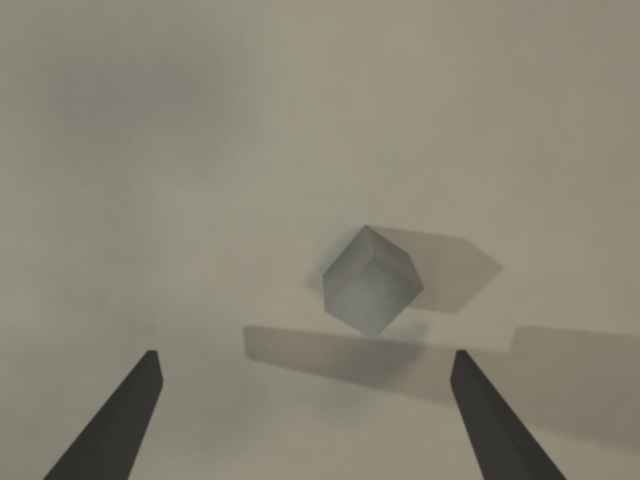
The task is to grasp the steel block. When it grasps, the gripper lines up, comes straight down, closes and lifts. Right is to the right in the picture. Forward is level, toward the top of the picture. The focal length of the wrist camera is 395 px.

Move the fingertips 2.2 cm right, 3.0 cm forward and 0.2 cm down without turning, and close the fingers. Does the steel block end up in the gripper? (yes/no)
yes
